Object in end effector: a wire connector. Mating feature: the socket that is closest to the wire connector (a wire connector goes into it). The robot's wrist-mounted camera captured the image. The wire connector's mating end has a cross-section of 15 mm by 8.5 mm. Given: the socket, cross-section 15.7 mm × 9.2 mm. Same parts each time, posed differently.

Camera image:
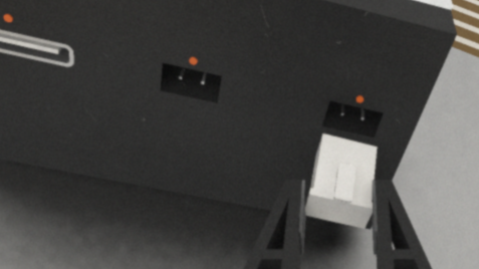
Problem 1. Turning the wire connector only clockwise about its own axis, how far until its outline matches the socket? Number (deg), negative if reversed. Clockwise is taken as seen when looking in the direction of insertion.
1
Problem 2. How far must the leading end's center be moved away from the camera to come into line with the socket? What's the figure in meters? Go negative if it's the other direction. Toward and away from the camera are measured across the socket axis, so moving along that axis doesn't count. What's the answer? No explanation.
-0.0015
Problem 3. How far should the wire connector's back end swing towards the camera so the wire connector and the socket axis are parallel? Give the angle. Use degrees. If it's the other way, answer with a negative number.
8
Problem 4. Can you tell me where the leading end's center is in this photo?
(346, 149)
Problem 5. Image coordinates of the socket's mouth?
(352, 119)

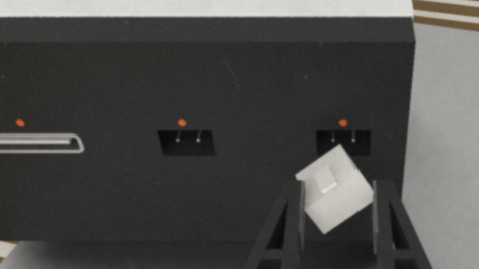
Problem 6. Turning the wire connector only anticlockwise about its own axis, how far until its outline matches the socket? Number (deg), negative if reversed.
-31
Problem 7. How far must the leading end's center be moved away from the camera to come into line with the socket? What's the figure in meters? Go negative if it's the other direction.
-0.0010
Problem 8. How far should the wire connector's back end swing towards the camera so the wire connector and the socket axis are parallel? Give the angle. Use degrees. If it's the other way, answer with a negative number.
-18
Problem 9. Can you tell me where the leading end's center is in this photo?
(326, 169)
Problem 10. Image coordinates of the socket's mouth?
(343, 143)

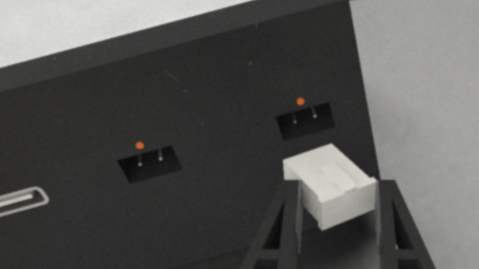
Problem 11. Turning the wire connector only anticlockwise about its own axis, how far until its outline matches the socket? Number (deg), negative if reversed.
12
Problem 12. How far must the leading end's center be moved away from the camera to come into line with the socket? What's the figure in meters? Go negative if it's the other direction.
-0.0041
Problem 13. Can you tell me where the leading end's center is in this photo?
(307, 163)
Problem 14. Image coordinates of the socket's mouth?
(306, 122)

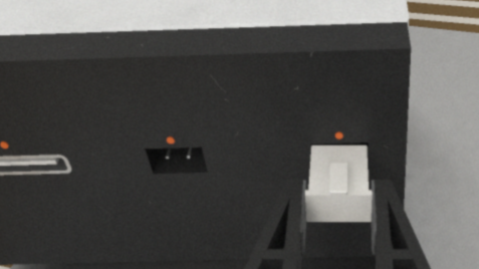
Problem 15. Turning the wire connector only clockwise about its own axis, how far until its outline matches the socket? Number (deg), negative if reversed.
-2
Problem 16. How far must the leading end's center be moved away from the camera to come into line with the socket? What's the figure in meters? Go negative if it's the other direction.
-0.0001
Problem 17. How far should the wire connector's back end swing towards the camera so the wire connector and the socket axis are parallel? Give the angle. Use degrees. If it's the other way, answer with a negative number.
-3
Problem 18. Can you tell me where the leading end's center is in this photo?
(339, 157)
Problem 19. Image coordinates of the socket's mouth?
(340, 156)

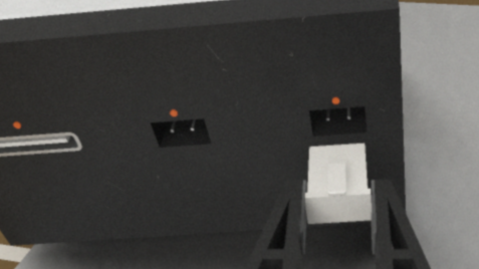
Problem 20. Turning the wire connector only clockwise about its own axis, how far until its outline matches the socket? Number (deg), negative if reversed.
-1
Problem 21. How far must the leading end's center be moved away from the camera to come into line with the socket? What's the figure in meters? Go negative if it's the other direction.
-0.0040
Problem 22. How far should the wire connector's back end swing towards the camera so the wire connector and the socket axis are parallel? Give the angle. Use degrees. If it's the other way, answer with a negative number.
-2
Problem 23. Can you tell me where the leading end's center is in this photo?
(338, 156)
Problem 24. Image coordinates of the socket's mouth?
(338, 121)

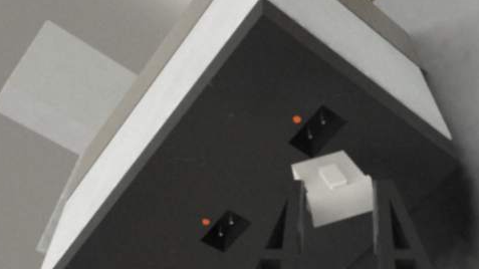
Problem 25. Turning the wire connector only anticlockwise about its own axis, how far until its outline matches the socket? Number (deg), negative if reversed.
42
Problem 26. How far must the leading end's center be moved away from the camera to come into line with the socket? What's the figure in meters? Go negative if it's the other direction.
-0.0061
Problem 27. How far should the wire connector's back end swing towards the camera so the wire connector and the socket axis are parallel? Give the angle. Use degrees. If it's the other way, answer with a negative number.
-10
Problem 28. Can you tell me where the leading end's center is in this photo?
(319, 170)
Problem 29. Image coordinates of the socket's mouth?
(317, 132)

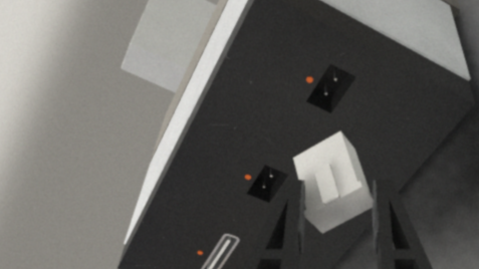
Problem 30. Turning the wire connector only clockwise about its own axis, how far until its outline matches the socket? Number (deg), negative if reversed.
-31
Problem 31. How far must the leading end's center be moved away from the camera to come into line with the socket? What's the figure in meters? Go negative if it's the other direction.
0.0002
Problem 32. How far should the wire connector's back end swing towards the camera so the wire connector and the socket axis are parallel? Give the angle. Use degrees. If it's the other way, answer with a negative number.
5
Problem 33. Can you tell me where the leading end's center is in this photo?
(324, 152)
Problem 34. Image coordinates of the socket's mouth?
(330, 89)

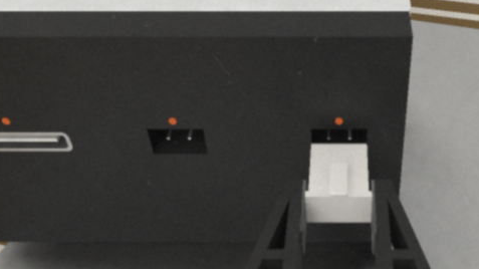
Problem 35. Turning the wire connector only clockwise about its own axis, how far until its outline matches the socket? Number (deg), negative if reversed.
0
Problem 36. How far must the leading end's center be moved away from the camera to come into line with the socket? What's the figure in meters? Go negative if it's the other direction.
0.0000
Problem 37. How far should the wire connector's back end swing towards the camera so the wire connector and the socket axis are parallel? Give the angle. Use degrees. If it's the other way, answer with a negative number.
0
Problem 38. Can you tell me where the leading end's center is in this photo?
(339, 155)
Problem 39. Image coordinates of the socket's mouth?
(339, 141)
